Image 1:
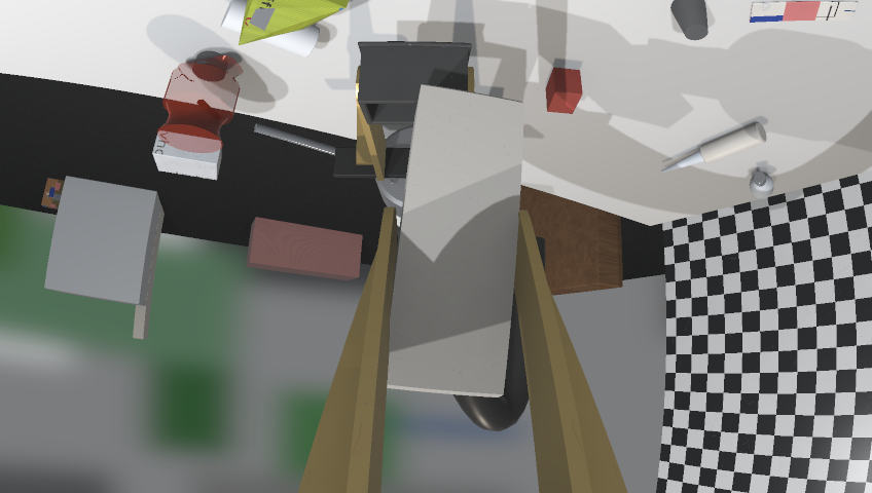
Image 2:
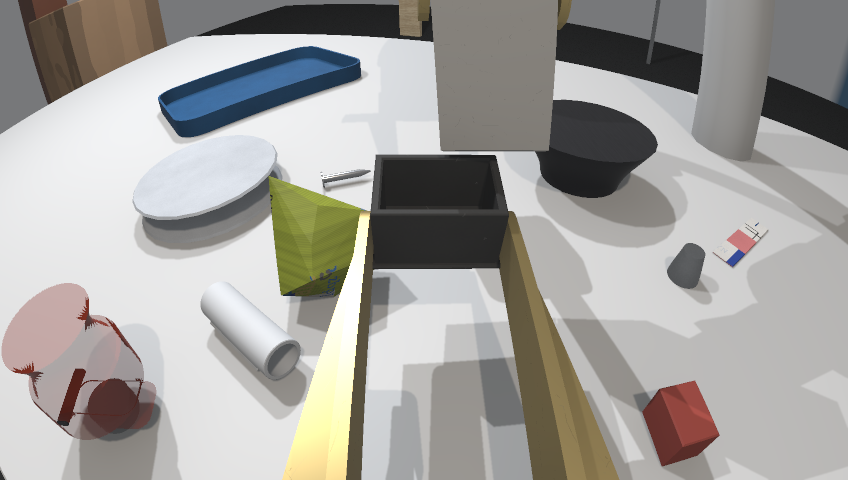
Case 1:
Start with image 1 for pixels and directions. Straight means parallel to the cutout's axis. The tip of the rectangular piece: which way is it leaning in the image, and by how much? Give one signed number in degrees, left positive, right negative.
-5°
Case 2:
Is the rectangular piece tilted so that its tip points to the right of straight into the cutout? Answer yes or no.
yes
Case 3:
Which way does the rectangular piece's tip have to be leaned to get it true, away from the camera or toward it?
Toward
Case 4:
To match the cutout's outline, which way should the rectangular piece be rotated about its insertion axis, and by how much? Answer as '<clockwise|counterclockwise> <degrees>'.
counterclockwise 6
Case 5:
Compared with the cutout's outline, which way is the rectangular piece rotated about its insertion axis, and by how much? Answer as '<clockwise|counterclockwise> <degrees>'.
clockwise 6
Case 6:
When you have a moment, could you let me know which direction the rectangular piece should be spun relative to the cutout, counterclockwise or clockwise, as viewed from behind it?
Counterclockwise
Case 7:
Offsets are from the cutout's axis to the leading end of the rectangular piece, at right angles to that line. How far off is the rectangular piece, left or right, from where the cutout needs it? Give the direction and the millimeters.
21 mm right
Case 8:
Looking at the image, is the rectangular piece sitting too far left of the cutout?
No
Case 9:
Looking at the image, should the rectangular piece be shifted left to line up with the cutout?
Yes
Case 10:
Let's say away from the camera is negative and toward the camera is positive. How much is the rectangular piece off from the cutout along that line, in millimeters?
+21 mm
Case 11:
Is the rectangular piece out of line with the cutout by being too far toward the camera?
Yes
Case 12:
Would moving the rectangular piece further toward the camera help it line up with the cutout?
No
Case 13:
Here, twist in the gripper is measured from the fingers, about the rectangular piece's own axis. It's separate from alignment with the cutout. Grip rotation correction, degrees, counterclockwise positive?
+6°
